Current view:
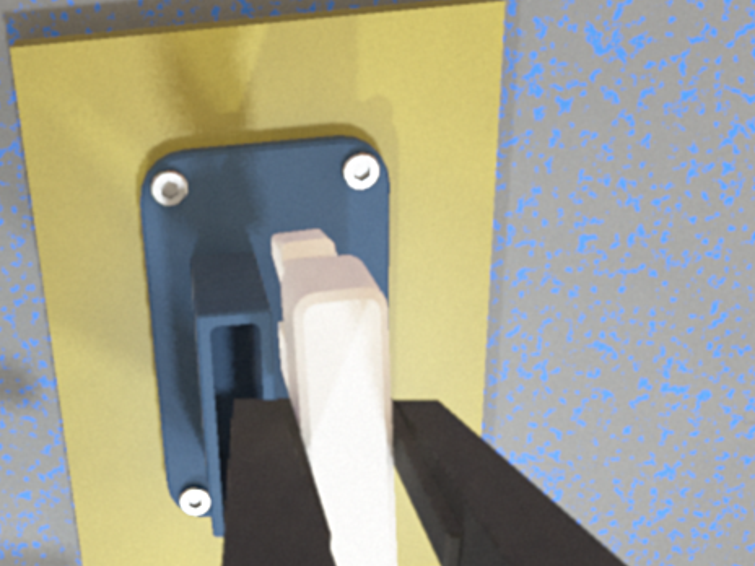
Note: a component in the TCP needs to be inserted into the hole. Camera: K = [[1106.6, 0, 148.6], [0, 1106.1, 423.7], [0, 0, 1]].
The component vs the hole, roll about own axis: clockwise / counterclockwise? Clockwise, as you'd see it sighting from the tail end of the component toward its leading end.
Counterclockwise

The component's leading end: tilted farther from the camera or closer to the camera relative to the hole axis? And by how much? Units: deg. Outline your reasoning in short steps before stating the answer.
Leading end at (304, 341)
30 mm back along its center line: (334, 422)
If it were straight, that would be at (334, 435)
The difference has a component of 12.4 px closer to the camera
At about 6.92 px/mm, that's 12.4 / 6.92 = 1.8 mm
Its tail end leans asin(1.8 / 30) = 3° that way, so its leading end points farther from the camera
=> Farther, 3°

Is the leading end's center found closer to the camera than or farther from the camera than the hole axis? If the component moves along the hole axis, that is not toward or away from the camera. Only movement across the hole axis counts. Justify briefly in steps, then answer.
Leading end at (304, 341), hole at (240, 430)
Gap along the axis ≈ 11.3 mm
Pushed straight in, it lands at (294, 313)
Its miss has a component of 100.6 px closer to the camera
Scale that way ≈ 5.49 px/mm
Offset = 100.6 / 5.49 = 18.3 mm
=> Closer

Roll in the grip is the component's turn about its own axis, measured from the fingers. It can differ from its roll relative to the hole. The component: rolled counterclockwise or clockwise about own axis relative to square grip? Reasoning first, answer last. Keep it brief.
Across its leading end, its midline runs from (279, 344) to (328, 339)
Square in the fingers, that would run from (279, 341) to (328, 341)
So it's rolled about 7° counterclockwise
=> Counterclockwise

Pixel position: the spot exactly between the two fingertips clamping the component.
(333, 412)

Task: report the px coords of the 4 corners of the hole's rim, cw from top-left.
(209, 326), (260, 322), (269, 525), (223, 528)

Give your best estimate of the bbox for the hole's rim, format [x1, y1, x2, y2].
[209, 322, 269, 528]

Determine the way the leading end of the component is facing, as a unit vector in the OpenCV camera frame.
[0.00, -0.41, 0.91]

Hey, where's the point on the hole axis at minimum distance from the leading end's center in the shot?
(246, 463)
